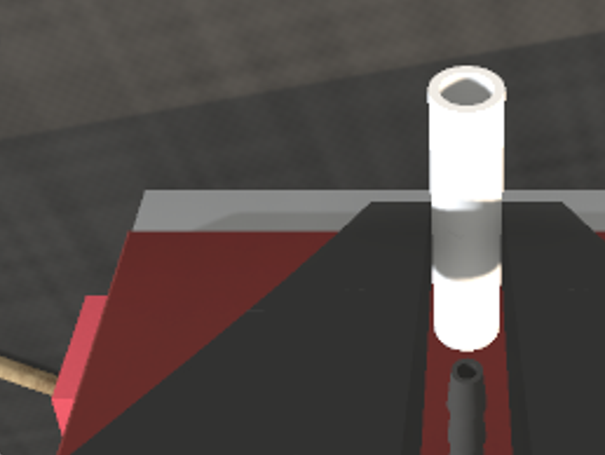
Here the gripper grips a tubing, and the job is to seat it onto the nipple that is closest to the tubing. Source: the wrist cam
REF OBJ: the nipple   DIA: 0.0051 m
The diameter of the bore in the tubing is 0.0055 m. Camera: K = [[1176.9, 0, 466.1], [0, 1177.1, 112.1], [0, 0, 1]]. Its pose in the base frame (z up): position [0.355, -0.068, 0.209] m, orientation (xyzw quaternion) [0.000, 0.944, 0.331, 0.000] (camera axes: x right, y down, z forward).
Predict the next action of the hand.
It's lined up and straight, so push it straight on.
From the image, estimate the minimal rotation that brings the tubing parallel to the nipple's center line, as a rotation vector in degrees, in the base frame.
[0, 0, 0]
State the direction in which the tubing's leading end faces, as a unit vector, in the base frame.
[0.00, 1.00, 0.00]
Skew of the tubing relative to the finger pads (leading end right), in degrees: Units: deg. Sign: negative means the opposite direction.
0.0
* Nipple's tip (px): (467, 370)
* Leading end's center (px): (466, 326)
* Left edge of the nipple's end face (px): (451, 370)
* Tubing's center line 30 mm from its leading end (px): (466, 132)
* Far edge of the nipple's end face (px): (467, 358)
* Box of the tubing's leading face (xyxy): [434, 302, 498, 351]
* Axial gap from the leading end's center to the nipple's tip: 8 mm
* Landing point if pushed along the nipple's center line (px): (466, 371)
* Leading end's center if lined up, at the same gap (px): (467, 326)
